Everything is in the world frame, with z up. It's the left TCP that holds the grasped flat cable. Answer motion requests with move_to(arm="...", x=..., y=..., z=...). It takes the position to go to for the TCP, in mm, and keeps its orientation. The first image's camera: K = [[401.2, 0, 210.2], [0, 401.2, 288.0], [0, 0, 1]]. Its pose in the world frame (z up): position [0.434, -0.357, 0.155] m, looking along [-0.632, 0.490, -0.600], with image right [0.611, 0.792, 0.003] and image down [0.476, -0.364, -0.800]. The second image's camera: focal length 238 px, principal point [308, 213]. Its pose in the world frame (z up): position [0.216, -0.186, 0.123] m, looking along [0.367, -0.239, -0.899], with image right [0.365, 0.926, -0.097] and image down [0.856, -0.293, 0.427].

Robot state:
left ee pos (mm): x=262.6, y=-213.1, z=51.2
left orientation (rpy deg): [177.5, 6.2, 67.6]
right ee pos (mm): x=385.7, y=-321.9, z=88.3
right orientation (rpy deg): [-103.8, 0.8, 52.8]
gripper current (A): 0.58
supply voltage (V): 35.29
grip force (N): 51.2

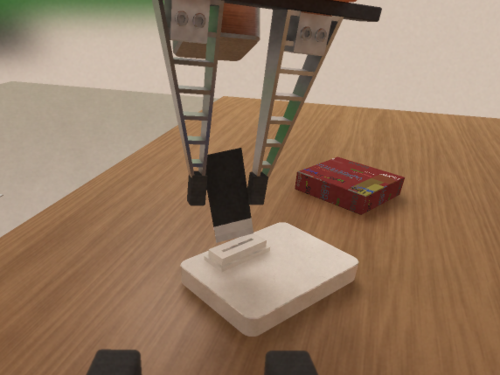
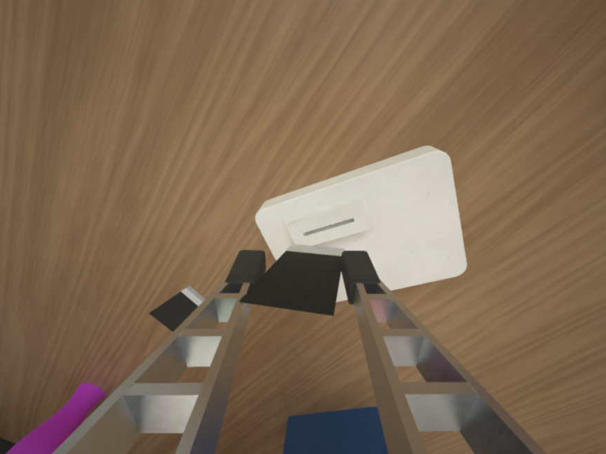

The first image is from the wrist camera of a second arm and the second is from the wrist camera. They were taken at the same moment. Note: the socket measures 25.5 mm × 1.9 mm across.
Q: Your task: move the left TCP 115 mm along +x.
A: move_to(arm="left", x=377.6, y=-213.1, z=51.2)
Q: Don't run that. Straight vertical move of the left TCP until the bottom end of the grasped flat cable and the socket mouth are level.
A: move_to(arm="left", x=262.6, y=-213.1, z=42.5)
